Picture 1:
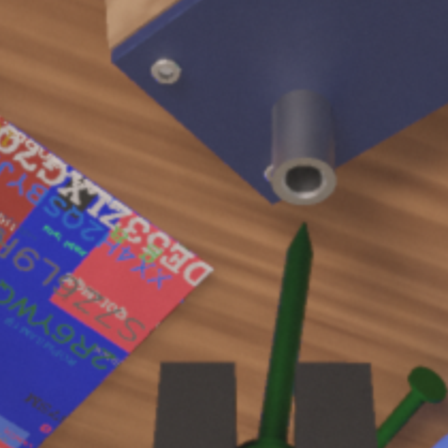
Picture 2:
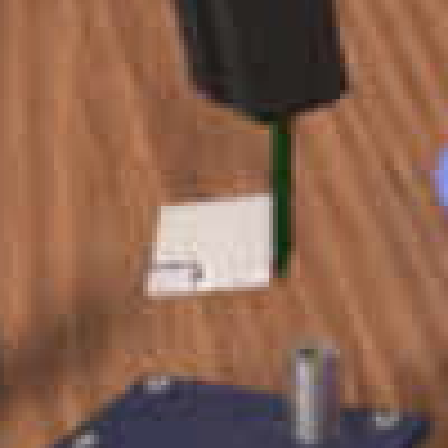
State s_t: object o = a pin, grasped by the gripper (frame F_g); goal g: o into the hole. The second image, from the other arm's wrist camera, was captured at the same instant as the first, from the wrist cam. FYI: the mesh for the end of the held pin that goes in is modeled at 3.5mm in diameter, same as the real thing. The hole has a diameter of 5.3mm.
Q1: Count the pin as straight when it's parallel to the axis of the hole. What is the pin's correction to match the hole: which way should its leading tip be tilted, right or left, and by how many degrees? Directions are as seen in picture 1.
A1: Left, 7 degrees
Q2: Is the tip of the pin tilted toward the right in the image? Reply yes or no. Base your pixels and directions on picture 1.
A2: yes
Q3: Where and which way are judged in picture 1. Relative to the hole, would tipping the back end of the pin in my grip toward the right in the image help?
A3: Yes
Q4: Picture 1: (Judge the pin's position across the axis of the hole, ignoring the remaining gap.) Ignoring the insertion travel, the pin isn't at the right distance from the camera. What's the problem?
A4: It's too close to the camera.
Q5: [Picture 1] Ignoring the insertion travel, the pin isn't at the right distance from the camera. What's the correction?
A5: Move it farther from the camera.
